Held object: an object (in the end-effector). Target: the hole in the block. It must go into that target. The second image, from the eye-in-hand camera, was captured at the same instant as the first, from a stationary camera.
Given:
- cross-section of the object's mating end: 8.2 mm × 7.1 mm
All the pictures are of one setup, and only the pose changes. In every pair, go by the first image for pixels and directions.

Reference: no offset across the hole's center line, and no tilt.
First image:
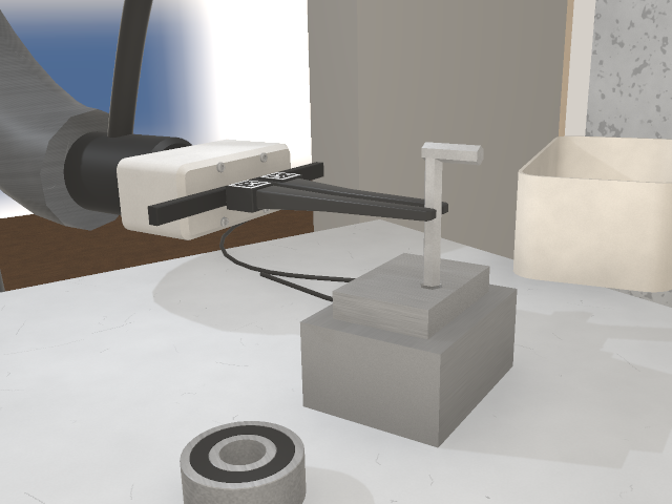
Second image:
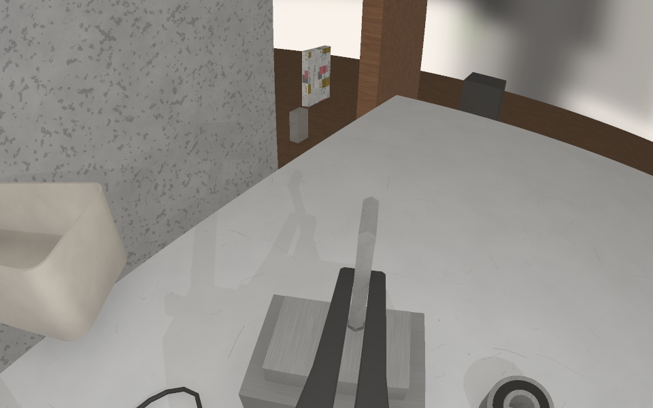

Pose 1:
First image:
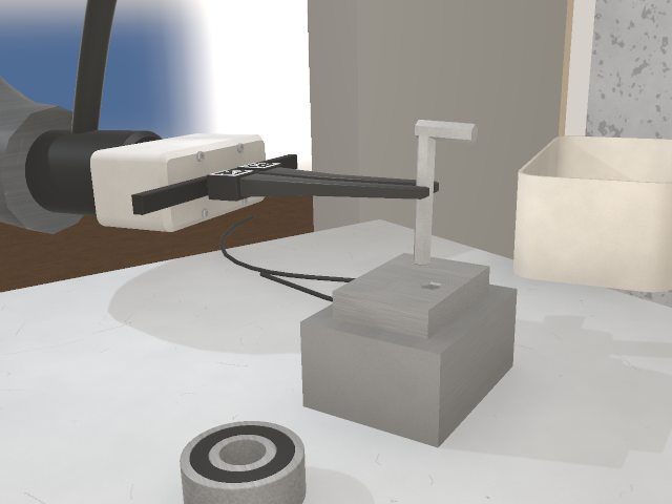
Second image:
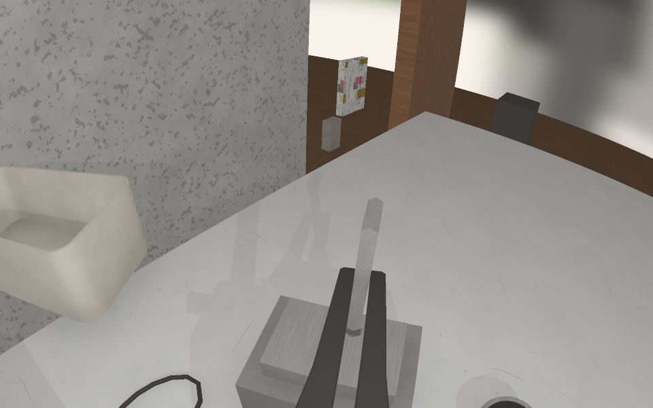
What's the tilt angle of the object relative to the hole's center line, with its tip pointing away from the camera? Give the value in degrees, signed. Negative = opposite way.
2

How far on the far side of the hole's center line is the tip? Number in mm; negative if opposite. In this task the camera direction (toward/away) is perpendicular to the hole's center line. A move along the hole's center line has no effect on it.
2.3

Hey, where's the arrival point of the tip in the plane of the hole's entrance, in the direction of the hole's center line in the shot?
x=421, y=283

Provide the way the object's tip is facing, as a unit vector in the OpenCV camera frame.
[0.00, 0.95, 0.32]

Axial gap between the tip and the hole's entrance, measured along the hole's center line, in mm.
10.0 mm
